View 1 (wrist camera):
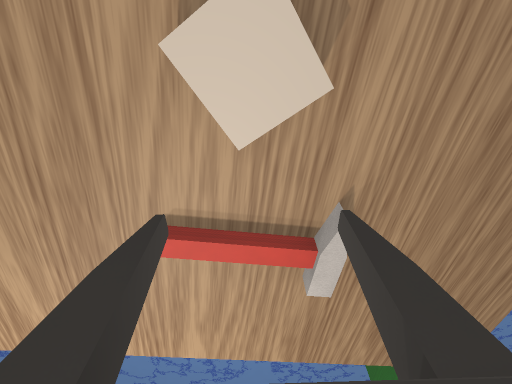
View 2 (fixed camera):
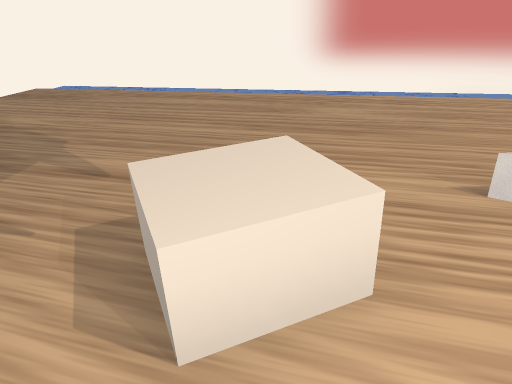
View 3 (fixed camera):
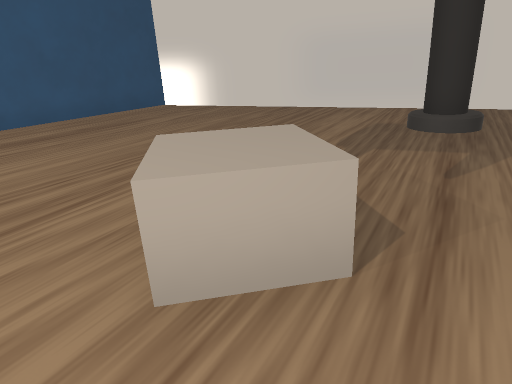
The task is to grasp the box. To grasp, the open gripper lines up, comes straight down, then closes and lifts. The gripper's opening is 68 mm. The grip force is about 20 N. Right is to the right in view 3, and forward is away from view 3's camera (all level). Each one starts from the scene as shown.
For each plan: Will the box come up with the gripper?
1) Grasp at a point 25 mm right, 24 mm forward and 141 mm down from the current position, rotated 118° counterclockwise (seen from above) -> No
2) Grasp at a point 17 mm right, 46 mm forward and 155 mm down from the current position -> No
